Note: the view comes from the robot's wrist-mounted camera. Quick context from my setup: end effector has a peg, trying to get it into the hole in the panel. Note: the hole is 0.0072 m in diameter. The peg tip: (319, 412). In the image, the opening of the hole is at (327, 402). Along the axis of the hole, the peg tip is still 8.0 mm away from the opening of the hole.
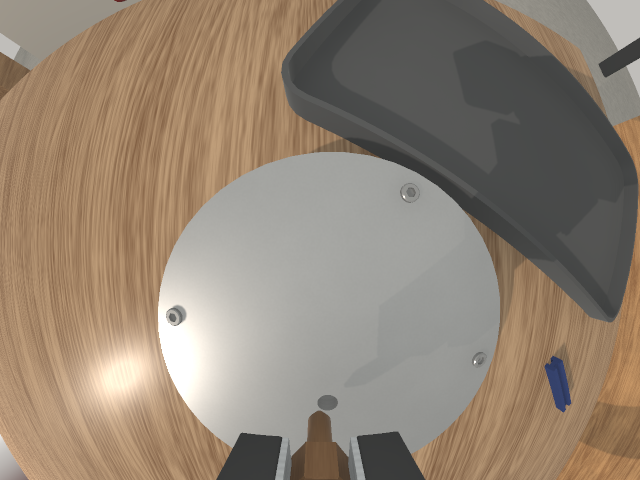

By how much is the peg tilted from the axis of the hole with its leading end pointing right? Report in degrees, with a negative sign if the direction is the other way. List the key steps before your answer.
Leading end at (319, 412)
20 mm back along its center line: (319, 456)
If it were straight, that would be at (319, 456)
The difference has a component of 0.2 px right
At about 3.98 px/mm, that's 0.2 / 3.98 = 0.1 mm
Its rear end leans asin(0.1 / 20) = 0° that way
So: 0

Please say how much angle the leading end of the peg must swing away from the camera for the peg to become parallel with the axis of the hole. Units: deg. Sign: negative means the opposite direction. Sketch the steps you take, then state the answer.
Leading end at (319, 412)
20 mm back along its center line: (319, 456)
If it were straight, that would be at (319, 456)
The difference has a component of 0.1 px away from the camera
At about 2.37 px/mm, that's 0.1 / 2.37 = 0.0 mm
Its rear end leans asin(0.0 / 20) = 0° that way
So: 0

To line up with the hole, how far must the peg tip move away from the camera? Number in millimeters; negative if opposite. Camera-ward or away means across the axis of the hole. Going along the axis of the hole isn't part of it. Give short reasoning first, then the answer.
Leading end at (319, 412), hole at (327, 402)
Gap along the axis ≈ 8.0 mm
Pushed straight in, it lands at (319, 399)
Its miss has a component of 3.6 px toward the camera
Scale that way ≈ 2.22 px/mm
Offset = 3.6 / 2.22 = 1.6 mm
So: 1.6
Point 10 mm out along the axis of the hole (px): (328, 420)
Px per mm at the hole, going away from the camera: 2.2
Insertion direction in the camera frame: [-0.01, 0.01, 1.00]
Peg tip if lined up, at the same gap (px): (328, 416)
